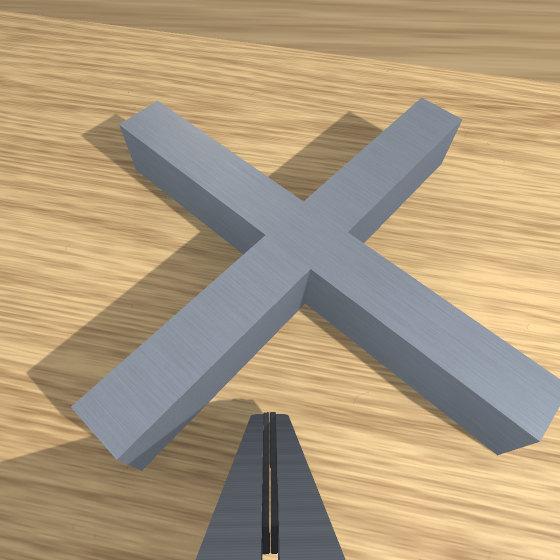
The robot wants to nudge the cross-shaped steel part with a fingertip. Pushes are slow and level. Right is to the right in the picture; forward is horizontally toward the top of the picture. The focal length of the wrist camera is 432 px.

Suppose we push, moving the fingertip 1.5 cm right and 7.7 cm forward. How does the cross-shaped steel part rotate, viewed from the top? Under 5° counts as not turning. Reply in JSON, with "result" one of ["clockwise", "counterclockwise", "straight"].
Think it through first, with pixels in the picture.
The push goes from [269, 424] to [310, 217].
In the picture, it goes mostly up.
The center of mass is at [304, 253]. Projected to the push's height, it's at [303, 264].
The push's line passes through the center of mass.
Pushing up, through the center of mass, slides it with almost no turn.
Answer: {"result": "straight"}

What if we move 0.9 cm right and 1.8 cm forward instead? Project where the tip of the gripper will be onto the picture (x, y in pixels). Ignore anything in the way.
[299, 364]

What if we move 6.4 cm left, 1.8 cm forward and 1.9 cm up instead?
[35, 341]

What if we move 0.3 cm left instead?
[258, 424]
